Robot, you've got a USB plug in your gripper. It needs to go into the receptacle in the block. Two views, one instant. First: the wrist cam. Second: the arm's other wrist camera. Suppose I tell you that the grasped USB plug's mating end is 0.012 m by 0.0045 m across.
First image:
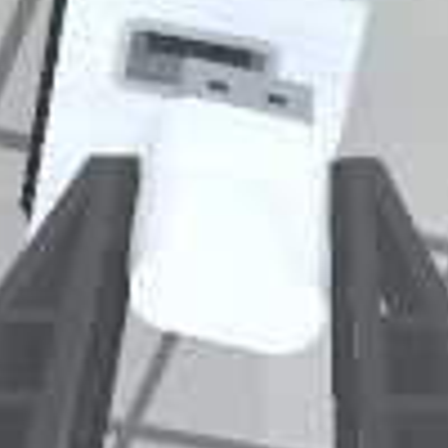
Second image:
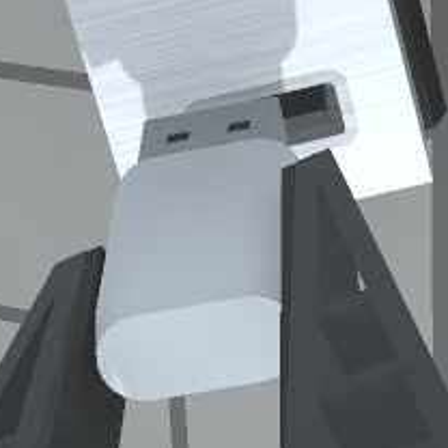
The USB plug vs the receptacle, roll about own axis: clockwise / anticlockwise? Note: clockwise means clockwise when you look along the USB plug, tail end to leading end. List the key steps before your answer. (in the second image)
Across its leading end, its midline runs from (148, 143) to (283, 118)
Matched to the receptacle, that would run from (149, 146) to (282, 115)
So it's rolled about 3° clockwise
So: Clockwise

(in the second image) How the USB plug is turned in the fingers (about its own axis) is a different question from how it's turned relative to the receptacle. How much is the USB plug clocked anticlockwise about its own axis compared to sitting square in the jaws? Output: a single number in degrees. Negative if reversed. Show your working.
Across its leading end, its midline runs from (148, 143) to (283, 118)
Square in the fingers, that would run from (154, 157) to (278, 104)
So it's rolled about 14° clockwise
So: -14

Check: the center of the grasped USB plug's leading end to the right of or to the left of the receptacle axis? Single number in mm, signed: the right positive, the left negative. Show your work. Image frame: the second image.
Leading end at (215, 130), receptacle at (270, 123)
Gap along the axis ≈ 1.5 mm
Pushed straight in, it lands at (216, 124)
Its miss has a component of 54.3 px to the left
Scale that way ≈ 11.37 px/mm
Offset = 54.3 / 11.37 = 4.8 mm
So: -4.8

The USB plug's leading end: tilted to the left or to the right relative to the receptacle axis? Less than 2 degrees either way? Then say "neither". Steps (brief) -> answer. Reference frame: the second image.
Leading end at (215, 130)
30 mm back along its center line: (203, 281)
If it were straight, that would be at (203, 281)
The difference has a component of 0.0 px to the left
At about 13.45 px/mm, that's 0.0 / 13.45 = 0.0 mm
Its tail end leans asin(0.0 / 30) = 0° that way
So: neither
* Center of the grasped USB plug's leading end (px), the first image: (243, 91)
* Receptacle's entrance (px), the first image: (196, 65)
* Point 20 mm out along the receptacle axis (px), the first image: (183, 154)
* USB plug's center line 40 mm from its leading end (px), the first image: (227, 297)
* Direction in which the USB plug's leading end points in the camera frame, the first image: [0.02, -0.38, 0.93]
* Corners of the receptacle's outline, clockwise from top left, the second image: (194, 114), (333, 80), (346, 132), (209, 165)
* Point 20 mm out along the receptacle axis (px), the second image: (269, 217)
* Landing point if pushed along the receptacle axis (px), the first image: (244, 85)
